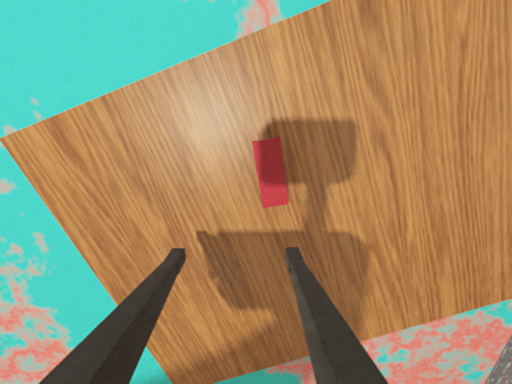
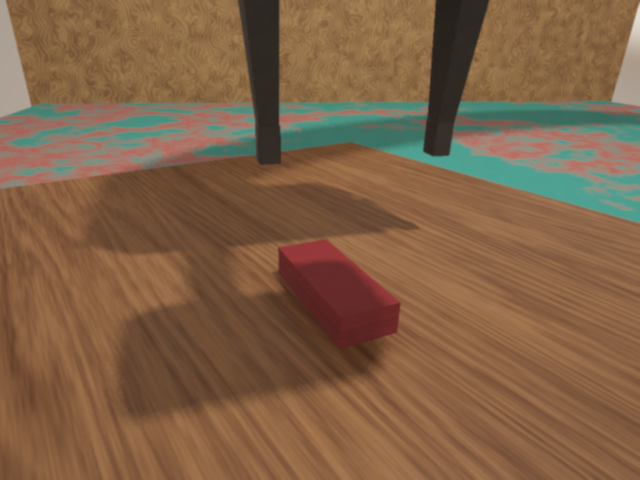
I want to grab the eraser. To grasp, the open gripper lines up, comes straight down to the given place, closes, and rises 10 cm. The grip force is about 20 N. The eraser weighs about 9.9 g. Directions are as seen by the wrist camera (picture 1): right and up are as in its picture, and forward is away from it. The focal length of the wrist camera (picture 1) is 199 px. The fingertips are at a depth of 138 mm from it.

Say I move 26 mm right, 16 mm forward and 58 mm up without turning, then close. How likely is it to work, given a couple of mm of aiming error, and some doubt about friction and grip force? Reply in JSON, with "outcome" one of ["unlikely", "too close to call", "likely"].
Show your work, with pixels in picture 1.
Open fingertips: (226, 172) and (315, 172)
Their height above the table: 7 mm
Way in: clear.
The fingers overlap it by 4 mm from their tips.
Width at the pads: 21 mm
Once gripped, the pads press on it about 10° from head-on.
Weight: about 9.9 g
Center of mass: (270, 173), 1 mm horizontally from the middle of where it's gripped
The pads can hold that.
Answer: {"outcome": "likely"}
